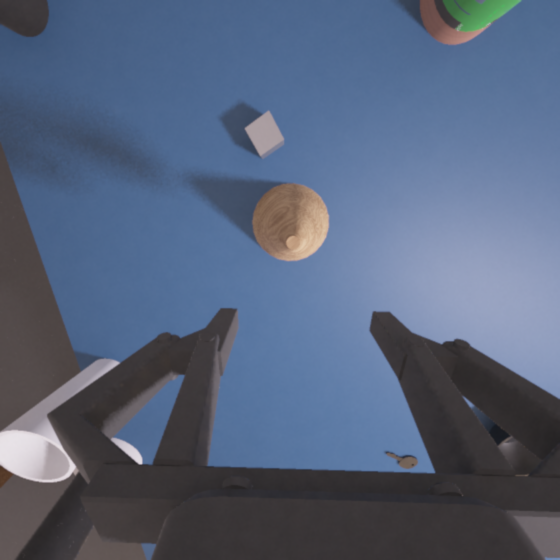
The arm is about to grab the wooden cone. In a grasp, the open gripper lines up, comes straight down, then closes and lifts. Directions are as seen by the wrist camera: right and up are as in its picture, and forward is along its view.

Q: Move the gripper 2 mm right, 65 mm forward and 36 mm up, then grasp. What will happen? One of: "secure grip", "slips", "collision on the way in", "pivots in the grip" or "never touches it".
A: slips
